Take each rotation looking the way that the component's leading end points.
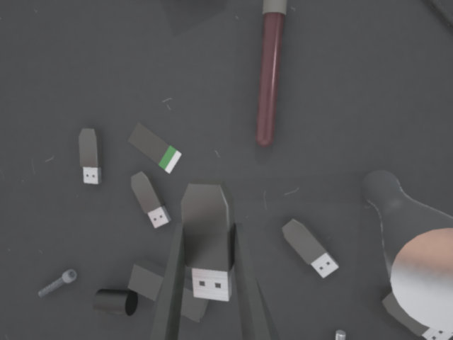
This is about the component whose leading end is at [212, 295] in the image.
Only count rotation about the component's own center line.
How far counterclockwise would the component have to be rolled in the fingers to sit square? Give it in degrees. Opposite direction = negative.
16.8
